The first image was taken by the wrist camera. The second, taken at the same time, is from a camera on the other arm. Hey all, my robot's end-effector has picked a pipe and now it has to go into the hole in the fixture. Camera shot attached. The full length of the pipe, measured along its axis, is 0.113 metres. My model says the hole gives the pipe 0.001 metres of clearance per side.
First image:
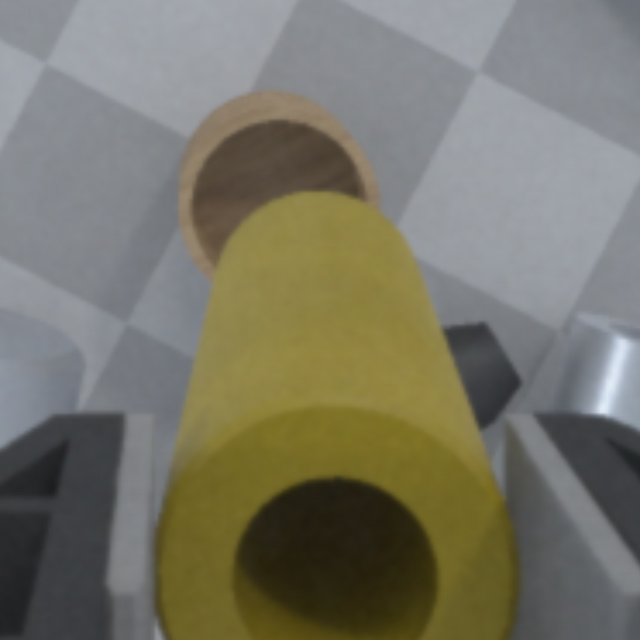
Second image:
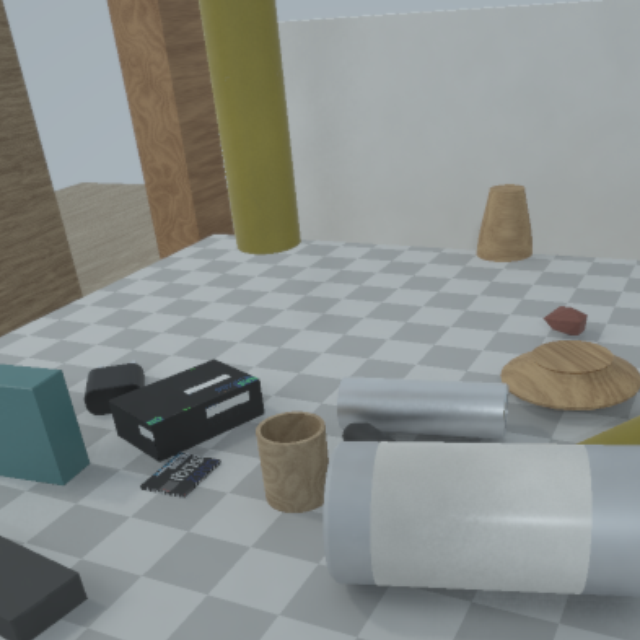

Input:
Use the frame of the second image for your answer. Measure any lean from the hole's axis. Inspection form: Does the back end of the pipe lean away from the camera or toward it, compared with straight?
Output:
The back end leans 3° toward the camera.
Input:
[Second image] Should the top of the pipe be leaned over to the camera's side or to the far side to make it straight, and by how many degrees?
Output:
To the far side, 3 degrees.
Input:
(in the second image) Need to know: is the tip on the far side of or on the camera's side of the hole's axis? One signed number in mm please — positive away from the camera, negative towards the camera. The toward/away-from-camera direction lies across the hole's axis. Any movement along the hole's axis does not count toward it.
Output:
+1.2
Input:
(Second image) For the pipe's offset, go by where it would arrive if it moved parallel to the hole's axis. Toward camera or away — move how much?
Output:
1.2 mm toward the camera.
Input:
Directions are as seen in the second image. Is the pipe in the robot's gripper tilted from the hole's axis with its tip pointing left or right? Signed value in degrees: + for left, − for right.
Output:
0
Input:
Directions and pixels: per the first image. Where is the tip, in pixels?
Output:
(317, 295)
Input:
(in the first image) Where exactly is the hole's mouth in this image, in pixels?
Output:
(279, 207)
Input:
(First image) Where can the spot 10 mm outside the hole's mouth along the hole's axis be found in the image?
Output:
(282, 216)
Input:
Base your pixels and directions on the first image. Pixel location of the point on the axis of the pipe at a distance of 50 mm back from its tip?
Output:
(323, 382)
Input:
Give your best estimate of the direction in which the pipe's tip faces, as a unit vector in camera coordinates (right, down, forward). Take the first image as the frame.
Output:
[0.05, 0.00, 1.00]
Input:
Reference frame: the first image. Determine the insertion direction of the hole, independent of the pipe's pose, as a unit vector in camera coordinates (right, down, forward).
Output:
[0.00, 0.00, 1.00]
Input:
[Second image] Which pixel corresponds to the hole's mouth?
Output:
(290, 427)
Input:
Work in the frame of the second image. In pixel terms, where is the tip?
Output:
(269, 243)
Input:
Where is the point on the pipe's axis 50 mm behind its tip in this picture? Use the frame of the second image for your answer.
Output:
(249, 91)
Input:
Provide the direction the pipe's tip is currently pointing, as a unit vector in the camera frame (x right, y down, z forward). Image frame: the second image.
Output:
[0.06, 0.81, 0.59]
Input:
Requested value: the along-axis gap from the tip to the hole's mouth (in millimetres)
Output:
76.0 mm
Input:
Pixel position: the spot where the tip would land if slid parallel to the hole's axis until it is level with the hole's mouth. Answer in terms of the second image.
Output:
(292, 426)
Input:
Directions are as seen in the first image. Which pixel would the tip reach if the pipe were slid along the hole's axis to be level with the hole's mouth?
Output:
(288, 212)
